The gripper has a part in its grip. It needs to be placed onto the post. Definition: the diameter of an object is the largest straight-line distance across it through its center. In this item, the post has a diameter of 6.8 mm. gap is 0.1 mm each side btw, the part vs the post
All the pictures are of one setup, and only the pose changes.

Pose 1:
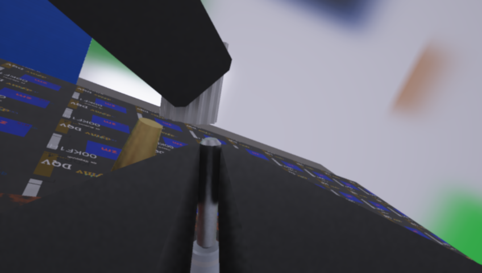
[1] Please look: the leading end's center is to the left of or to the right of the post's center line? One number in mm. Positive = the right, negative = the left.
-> -6.9
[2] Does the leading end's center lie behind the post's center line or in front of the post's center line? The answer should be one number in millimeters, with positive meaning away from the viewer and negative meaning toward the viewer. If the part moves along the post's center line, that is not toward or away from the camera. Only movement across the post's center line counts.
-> -10.1
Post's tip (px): (210, 138)
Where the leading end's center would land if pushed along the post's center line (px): (187, 146)
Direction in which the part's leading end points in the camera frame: [-0.17, 0.96, 0.21]

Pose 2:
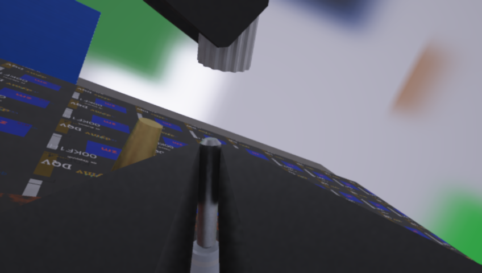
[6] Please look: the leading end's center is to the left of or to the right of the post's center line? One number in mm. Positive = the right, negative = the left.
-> 2.9
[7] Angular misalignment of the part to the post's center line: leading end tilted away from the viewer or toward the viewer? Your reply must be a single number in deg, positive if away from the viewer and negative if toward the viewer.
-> 17.7
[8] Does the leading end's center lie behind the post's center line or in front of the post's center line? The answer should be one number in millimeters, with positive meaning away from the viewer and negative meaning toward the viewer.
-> -2.2
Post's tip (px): (210, 138)
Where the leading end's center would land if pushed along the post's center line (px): (219, 140)
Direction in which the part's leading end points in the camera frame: [-0.15, 0.86, 0.49]

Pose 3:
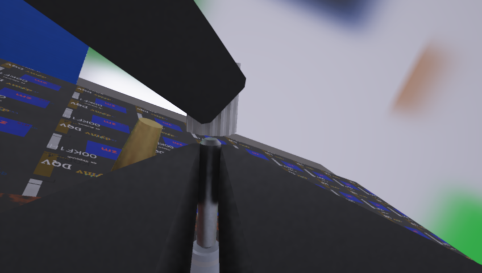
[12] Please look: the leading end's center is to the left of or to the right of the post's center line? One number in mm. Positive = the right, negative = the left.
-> 0.1
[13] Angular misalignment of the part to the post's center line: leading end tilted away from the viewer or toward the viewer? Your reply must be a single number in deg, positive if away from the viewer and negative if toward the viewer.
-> -0.3
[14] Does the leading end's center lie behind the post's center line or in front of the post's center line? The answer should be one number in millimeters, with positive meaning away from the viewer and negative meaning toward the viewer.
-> 0.0
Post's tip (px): (210, 138)
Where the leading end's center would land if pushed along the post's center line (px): (211, 138)
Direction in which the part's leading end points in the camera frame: [-0.07, 0.98, 0.21]

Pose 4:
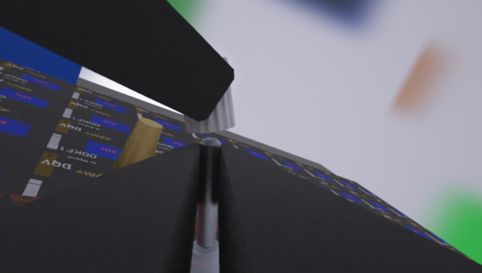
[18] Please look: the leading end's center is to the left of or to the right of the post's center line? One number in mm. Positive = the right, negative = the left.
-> -0.1
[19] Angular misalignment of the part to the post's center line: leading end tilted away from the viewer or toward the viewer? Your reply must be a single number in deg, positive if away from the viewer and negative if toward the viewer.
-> -2.2
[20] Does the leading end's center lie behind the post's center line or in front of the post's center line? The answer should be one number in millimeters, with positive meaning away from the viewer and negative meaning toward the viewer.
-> 1.7
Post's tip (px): (210, 138)
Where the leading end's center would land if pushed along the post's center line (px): (210, 137)
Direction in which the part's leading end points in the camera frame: [0.11, 0.97, 0.20]

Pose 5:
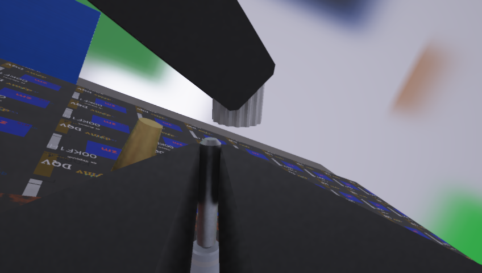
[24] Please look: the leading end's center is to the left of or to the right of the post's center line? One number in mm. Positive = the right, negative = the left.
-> 8.0
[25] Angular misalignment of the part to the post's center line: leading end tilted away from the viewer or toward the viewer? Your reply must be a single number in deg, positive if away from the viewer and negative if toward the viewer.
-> 6.8
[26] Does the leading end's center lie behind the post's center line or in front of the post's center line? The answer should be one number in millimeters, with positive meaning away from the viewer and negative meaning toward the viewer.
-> 1.3
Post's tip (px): (210, 138)
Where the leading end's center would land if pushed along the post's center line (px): (235, 139)
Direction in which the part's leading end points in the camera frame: [-0.06, 0.94, 0.33]

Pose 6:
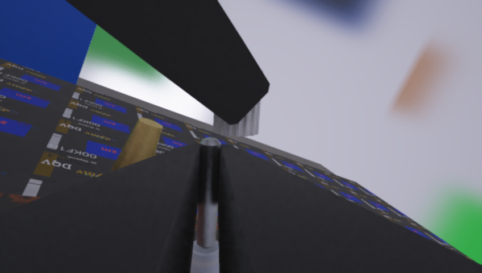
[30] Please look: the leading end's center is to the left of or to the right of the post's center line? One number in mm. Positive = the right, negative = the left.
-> 8.2
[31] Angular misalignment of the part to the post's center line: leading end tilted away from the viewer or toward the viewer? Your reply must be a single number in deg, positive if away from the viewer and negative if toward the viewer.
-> -1.8
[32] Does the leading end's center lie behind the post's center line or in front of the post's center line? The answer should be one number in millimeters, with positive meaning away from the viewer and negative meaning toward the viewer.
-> 8.5
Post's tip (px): (210, 138)
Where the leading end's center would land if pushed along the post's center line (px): (235, 134)
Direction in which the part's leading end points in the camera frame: [-0.06, 0.98, 0.19]

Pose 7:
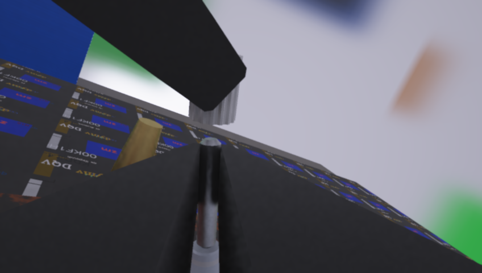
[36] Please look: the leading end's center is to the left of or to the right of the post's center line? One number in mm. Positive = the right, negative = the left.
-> 0.0
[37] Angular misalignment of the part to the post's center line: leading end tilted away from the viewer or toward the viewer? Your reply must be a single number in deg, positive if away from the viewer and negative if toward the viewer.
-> 7.1
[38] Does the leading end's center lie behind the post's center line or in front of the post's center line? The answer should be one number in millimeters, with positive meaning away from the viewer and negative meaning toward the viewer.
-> 7.2
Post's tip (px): (210, 138)
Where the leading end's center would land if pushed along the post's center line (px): (211, 134)
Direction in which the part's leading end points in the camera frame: [-0.12, 0.94, 0.33]

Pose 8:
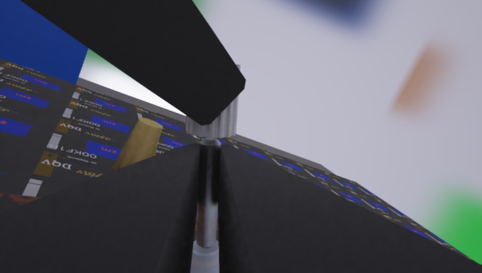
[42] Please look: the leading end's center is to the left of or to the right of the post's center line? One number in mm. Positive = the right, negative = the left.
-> 0.0
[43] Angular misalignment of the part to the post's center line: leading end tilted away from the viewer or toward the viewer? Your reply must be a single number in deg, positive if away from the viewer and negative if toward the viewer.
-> 0.0
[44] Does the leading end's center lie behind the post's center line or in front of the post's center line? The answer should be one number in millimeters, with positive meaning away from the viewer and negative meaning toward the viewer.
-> 0.0
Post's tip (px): (210, 138)
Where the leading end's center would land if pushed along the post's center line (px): (210, 138)
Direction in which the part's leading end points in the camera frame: [-0.07, 0.97, 0.22]
